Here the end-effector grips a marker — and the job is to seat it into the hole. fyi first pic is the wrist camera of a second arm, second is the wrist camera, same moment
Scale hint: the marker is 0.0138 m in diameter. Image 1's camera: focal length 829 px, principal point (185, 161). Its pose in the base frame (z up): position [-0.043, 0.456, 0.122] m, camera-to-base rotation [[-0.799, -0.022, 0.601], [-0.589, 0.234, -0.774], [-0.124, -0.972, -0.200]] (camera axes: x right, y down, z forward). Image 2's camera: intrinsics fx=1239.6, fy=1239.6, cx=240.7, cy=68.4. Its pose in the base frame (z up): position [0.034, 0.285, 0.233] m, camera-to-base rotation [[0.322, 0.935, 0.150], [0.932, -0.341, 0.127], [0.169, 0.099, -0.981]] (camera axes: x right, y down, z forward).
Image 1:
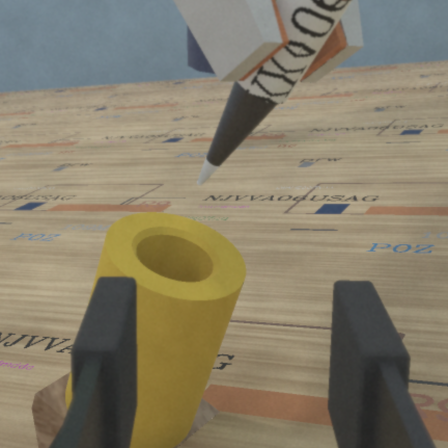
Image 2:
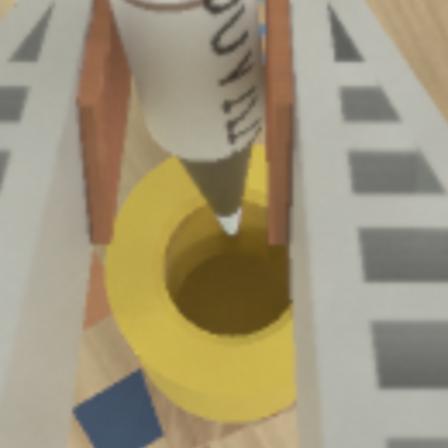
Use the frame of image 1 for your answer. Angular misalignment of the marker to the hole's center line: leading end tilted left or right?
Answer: left
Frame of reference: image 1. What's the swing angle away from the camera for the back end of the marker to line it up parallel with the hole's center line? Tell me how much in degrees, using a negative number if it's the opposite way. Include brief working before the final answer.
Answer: If it were straight, the marker would be seen about 62° from end-on
It's seen about 56° from end-on
Its back end leans 62 - 56 = 6° closer to the camera, so its leading end points farther from the camera
Answer: 6
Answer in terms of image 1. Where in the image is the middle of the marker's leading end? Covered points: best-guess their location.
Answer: (199, 183)
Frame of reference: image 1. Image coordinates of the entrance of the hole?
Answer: (176, 253)
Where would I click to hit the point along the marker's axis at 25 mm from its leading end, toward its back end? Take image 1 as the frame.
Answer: (247, 106)
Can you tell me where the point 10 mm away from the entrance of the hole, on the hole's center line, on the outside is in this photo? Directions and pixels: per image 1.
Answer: (186, 221)
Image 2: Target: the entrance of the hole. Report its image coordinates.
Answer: (232, 264)
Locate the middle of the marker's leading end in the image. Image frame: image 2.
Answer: (231, 229)
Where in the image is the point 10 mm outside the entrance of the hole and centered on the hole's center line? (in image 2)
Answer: (232, 250)
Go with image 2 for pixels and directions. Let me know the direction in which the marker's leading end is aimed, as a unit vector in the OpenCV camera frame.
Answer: [0.08, 0.54, 0.84]
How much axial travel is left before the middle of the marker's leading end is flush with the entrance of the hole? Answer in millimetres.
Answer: 21.6 mm
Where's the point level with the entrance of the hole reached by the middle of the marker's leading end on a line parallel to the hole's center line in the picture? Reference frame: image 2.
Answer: (232, 261)
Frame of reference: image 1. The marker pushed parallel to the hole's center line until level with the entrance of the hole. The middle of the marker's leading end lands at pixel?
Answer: (177, 254)
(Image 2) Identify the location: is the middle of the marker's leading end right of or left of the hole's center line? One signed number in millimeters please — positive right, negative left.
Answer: 0.0
